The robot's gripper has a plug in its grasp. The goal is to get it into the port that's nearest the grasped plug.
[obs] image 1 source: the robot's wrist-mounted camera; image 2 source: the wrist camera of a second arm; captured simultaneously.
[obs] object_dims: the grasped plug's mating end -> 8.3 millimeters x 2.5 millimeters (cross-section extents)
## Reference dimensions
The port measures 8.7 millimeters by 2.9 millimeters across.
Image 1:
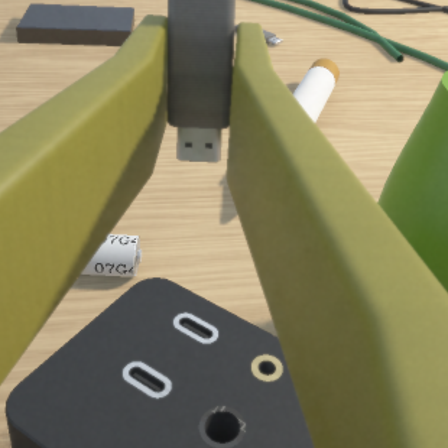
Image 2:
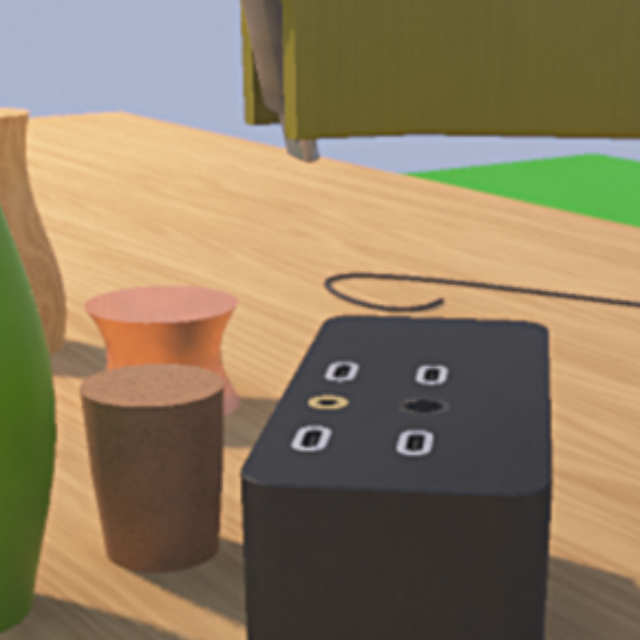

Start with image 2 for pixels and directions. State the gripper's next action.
Swing the plug's upper end 11° right and 7° away from the camera, pivoting on its lower end. Twist it 31° clockwise, as seen from its upper end. Move the plug 1.2 mm away from the camera. Then slide it straight in.
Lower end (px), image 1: (198, 159)
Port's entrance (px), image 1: (195, 328)
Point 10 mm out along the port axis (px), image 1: (197, 294)
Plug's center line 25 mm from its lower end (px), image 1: (201, 25)
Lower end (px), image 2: (303, 157)
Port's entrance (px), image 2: (311, 438)
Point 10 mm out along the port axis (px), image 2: (310, 377)
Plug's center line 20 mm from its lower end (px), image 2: (273, 12)
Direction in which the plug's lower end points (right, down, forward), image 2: [0.16, 0.85, 0.50]
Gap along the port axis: 43.2 mm
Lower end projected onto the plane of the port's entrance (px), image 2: (309, 441)
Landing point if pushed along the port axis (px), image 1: (191, 324)
